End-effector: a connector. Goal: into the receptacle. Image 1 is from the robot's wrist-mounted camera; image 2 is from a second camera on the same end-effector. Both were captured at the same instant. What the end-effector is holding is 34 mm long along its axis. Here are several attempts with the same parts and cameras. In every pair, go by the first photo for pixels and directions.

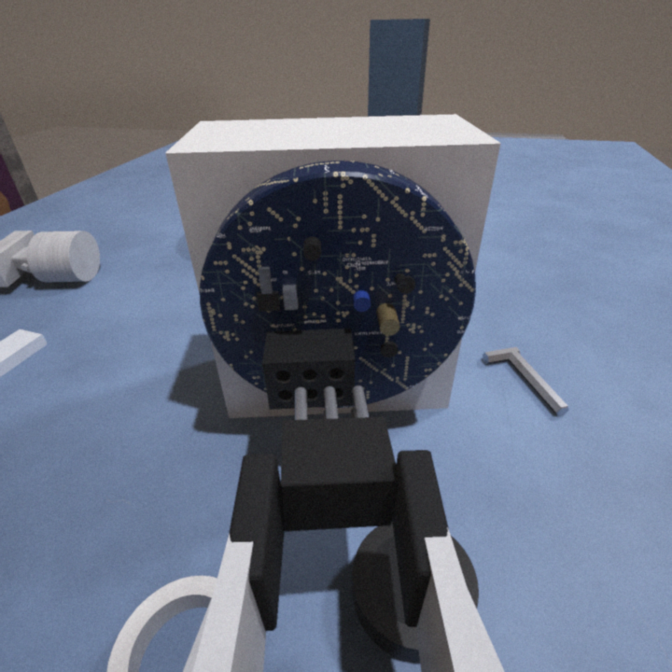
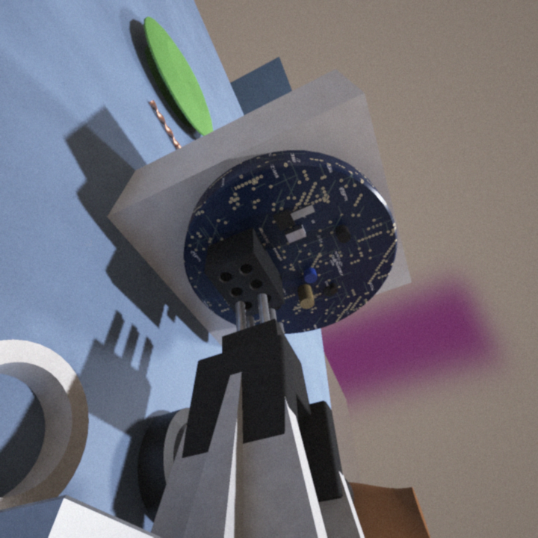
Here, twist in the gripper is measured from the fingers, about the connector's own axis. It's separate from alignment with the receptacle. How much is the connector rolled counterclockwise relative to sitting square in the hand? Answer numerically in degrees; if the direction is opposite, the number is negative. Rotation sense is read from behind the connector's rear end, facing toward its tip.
-3
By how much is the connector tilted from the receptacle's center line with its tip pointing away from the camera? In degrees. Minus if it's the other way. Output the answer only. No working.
2
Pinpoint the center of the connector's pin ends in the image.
(329, 401)
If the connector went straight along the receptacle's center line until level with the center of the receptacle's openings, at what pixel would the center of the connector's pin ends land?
(327, 378)
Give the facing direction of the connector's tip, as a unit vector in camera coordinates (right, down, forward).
[-0.08, -0.56, 0.82]

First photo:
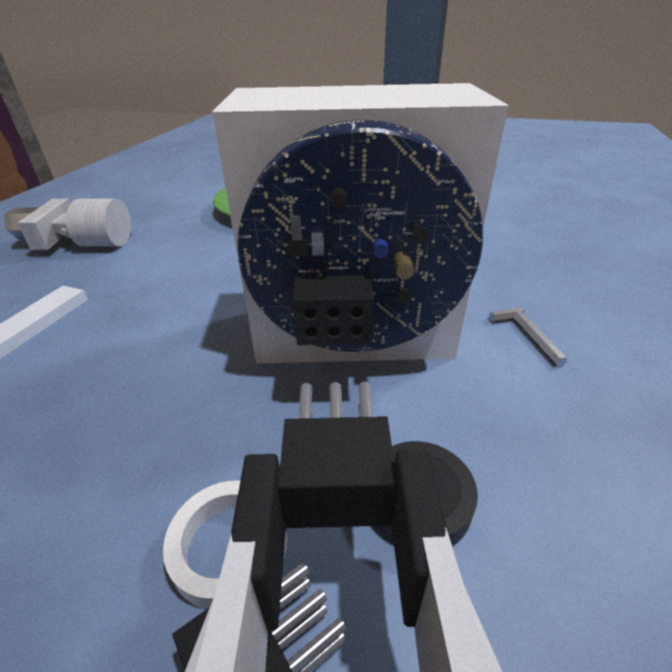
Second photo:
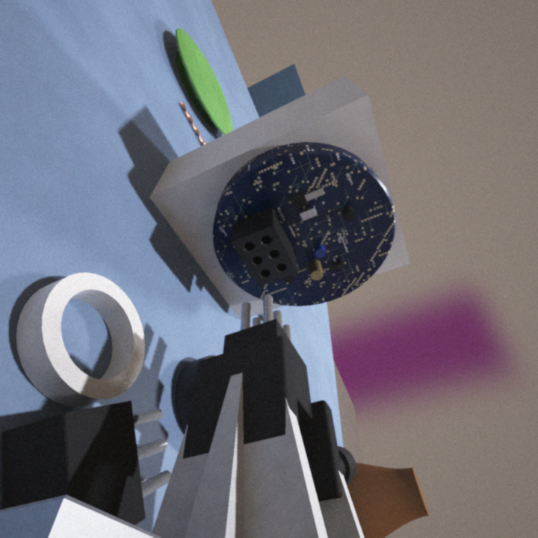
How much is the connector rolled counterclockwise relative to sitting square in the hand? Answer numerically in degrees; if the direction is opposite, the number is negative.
0
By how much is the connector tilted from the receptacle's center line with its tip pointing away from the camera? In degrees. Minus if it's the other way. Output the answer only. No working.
0
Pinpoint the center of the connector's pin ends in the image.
(335, 396)
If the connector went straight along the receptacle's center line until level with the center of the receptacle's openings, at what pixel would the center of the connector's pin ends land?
(333, 323)
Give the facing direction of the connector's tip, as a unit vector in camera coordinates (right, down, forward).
[-0.02, -0.62, 0.79]

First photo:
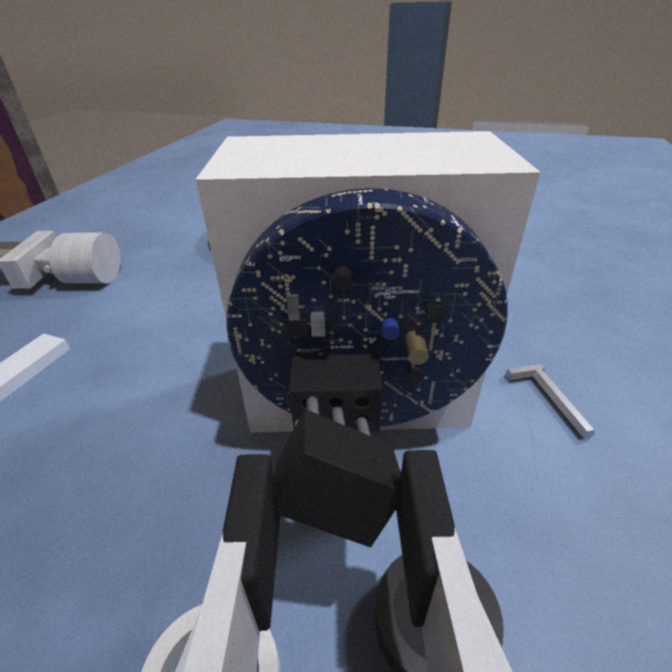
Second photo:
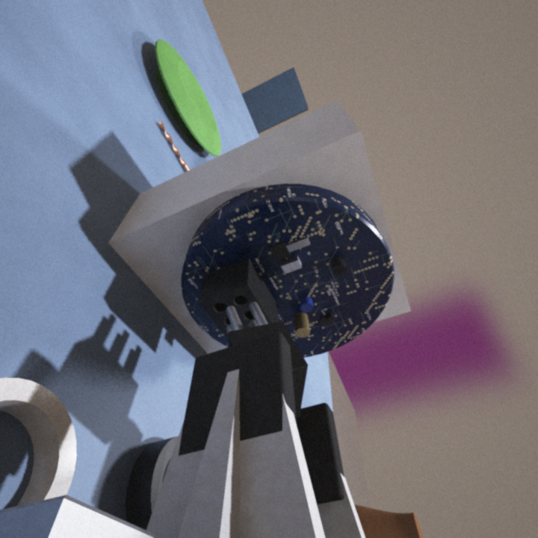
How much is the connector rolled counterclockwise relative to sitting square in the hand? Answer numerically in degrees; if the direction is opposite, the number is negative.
-28
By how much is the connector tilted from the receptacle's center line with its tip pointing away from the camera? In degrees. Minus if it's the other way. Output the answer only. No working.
19
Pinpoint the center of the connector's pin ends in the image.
(330, 423)
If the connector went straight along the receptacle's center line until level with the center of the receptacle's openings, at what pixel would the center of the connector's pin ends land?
(330, 409)
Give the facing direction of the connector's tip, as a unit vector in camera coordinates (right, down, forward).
[-0.07, -0.32, 0.94]

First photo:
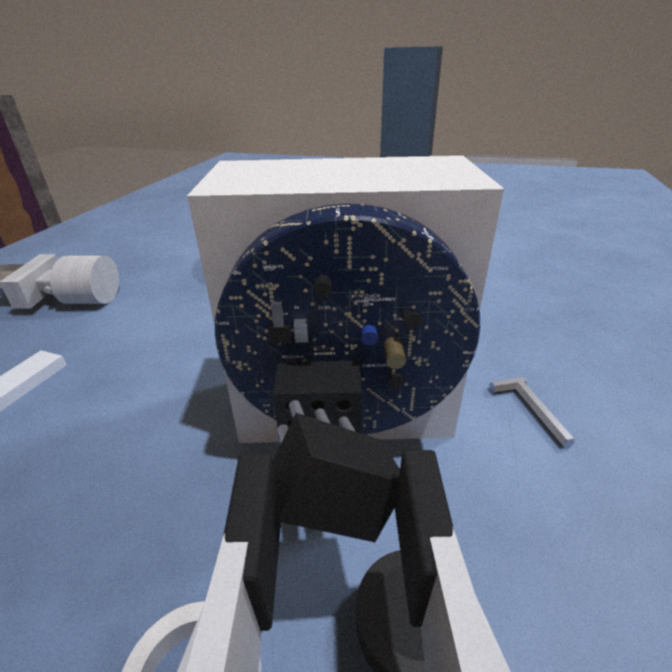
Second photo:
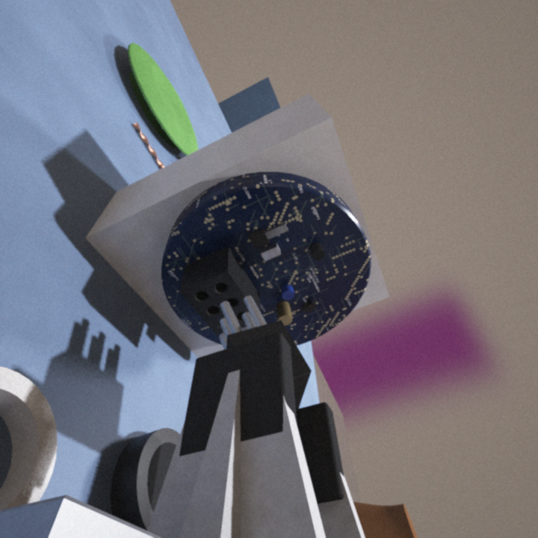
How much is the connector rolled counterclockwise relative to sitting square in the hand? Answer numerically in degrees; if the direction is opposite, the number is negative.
-28
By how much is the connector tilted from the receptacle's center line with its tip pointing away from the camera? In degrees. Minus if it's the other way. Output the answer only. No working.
16
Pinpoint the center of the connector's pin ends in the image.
(313, 425)
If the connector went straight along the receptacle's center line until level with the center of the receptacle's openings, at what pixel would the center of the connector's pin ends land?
(314, 402)
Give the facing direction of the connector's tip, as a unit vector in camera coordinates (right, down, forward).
[-0.25, -0.31, 0.92]

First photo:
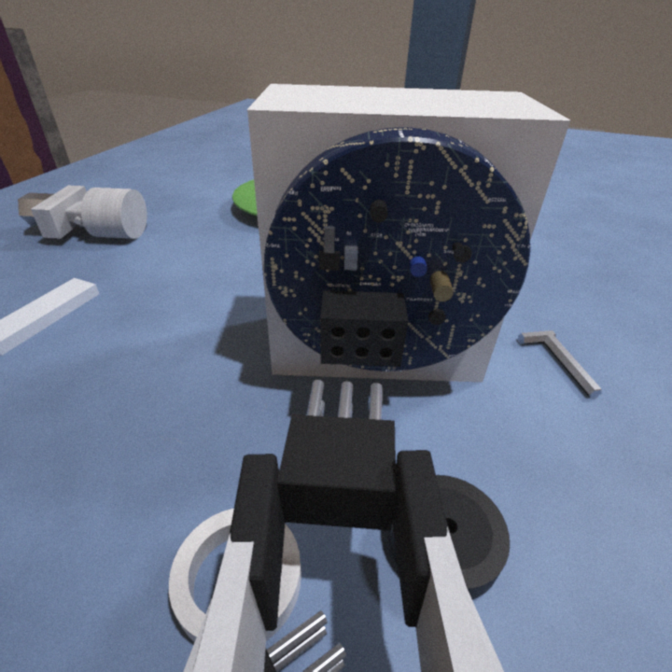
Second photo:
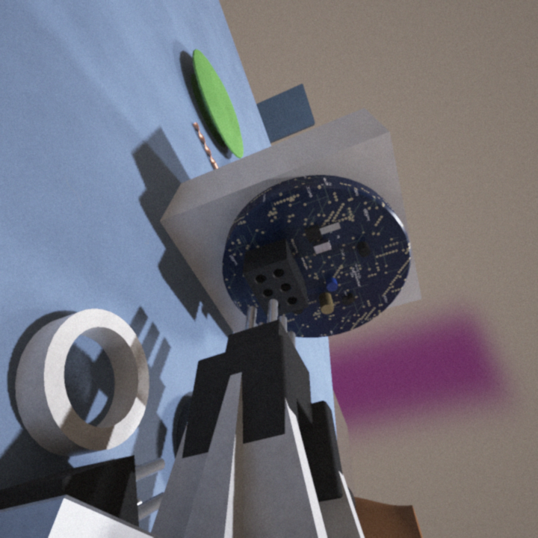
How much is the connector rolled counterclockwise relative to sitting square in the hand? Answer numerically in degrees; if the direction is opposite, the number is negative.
0
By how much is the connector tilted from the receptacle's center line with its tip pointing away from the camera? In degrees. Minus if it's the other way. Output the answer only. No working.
-1
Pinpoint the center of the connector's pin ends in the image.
(347, 395)
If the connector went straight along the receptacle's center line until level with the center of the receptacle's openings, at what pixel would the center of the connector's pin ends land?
(347, 343)
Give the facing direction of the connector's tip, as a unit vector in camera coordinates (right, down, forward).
[0.09, -0.63, 0.77]

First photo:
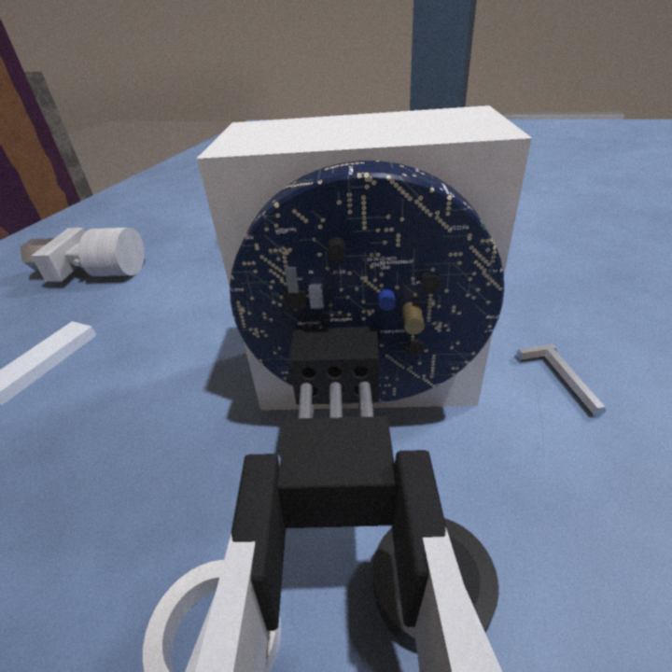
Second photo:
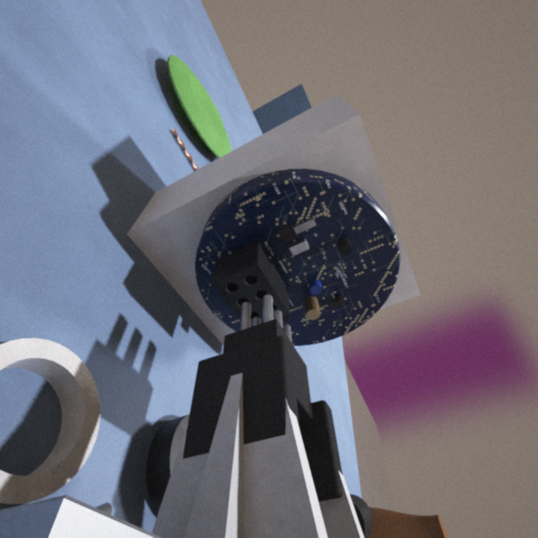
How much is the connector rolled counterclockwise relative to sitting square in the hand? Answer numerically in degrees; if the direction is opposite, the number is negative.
0
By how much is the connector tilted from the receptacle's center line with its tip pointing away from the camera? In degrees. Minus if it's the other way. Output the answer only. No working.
0
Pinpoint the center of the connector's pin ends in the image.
(335, 396)
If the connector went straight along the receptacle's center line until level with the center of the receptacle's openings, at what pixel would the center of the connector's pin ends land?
(336, 368)
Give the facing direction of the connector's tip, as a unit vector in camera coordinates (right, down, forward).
[-0.02, -0.62, 0.79]
